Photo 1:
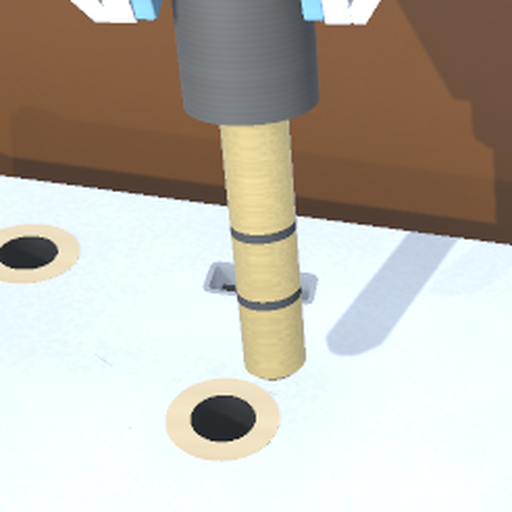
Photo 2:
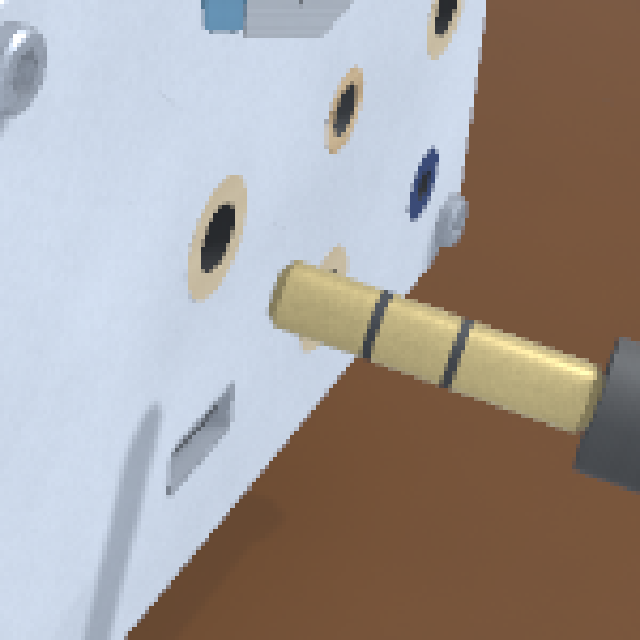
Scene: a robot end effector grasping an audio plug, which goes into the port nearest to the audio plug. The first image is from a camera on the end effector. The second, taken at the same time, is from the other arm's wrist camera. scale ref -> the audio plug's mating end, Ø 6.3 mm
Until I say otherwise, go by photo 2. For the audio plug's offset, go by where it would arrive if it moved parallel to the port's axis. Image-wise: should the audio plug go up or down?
Up
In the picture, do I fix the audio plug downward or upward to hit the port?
Fix it upward in the picture.
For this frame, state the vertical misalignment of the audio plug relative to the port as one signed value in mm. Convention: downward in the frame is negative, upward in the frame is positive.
-2.8 mm
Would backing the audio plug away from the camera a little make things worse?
No
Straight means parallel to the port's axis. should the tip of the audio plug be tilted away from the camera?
yes
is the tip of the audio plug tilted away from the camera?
no
